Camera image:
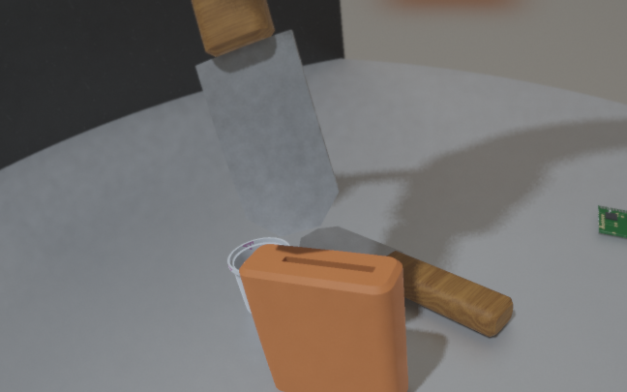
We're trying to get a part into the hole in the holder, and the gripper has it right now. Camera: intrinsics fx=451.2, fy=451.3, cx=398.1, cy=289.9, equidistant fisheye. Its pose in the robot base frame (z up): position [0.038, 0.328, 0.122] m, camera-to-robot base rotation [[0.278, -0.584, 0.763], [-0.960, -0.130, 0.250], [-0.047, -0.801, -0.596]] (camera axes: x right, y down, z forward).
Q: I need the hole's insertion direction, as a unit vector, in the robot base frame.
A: [0.00, 0.00, -1.00]
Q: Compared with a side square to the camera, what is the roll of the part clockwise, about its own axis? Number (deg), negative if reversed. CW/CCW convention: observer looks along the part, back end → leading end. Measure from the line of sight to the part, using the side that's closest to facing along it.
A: 16
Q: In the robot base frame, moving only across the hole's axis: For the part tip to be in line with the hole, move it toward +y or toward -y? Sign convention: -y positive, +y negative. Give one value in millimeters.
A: 7.2
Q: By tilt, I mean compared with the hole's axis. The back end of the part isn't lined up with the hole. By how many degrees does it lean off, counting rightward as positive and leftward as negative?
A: -9°
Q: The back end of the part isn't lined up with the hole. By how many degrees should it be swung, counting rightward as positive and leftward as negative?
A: +9°
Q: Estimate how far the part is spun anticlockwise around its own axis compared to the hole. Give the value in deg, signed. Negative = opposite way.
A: 19
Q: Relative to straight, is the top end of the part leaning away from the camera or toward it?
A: It leans 12 degrees away from the camera.
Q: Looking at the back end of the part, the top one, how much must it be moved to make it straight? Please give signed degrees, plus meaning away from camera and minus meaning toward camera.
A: -12°
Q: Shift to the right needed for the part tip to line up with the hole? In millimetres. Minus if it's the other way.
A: 5.8
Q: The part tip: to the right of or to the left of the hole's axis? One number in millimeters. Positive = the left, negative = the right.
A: 5.8
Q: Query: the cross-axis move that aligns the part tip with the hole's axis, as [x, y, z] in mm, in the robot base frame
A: [-0.9, -7.2, 0.0]
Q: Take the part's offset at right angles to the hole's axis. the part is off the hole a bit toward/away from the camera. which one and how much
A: away, 4.4 mm
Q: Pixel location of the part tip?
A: x=300, y=230
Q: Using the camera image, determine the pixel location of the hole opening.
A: x=326, y=264
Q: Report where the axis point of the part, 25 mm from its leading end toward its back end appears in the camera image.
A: x=272, y=146
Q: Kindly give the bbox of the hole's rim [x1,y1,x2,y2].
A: [281, 256, 376, 272]
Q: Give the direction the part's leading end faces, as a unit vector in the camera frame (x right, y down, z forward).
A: [0.24, 0.87, 0.44]
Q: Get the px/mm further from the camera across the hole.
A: 1.9
